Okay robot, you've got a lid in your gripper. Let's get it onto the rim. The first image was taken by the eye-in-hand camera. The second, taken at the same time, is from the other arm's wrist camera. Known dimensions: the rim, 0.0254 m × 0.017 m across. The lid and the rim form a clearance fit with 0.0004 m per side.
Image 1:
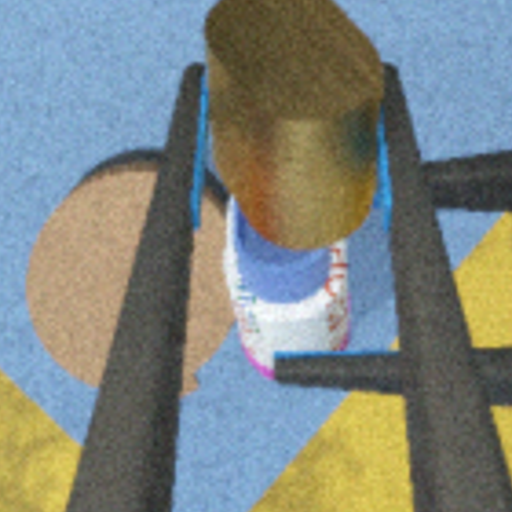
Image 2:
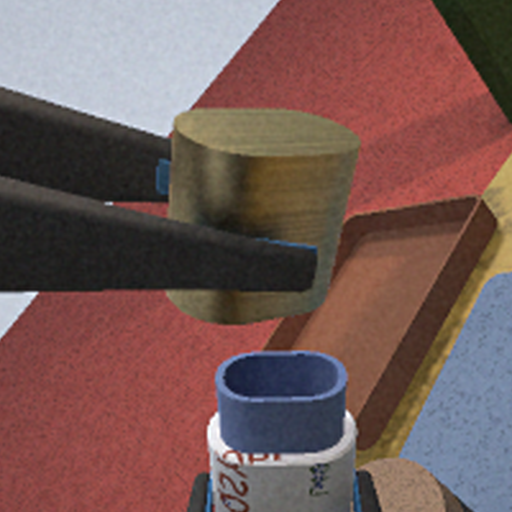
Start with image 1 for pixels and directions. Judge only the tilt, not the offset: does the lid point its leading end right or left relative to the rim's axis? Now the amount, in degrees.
4° left
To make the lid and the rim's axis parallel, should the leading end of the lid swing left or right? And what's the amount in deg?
4° right
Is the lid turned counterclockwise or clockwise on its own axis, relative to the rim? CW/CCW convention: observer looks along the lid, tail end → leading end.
counterclockwise
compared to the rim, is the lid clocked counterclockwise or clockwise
counterclockwise
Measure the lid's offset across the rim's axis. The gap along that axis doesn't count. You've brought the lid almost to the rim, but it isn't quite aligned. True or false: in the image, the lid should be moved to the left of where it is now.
True
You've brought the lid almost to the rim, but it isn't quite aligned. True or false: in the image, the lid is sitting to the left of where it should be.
False
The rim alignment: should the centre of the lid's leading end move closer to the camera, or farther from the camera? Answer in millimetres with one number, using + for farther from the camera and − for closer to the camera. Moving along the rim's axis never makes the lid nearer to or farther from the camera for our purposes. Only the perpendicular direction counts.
5.9
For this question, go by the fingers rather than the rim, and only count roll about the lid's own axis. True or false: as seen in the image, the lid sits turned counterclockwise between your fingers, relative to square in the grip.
True
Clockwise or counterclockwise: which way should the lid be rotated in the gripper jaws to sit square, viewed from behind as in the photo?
Clockwise
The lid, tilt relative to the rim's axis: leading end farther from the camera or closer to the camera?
closer
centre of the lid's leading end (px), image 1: (291, 172)
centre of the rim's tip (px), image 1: (280, 201)
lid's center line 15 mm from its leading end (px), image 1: (291, 106)
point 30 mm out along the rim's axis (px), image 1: (267, 107)
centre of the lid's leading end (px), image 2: (247, 289)
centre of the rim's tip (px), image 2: (281, 374)
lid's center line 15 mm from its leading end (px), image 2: (258, 208)
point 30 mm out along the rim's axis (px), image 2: (278, 228)
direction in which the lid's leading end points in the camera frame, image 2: [-0.15, 0.80, 0.58]
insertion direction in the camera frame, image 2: [0.02, 0.84, 0.54]
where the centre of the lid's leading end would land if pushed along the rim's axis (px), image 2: (252, 384)
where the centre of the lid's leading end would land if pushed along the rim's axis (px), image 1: (298, 231)
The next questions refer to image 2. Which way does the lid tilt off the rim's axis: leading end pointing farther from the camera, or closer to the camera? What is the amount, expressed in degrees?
4° farther
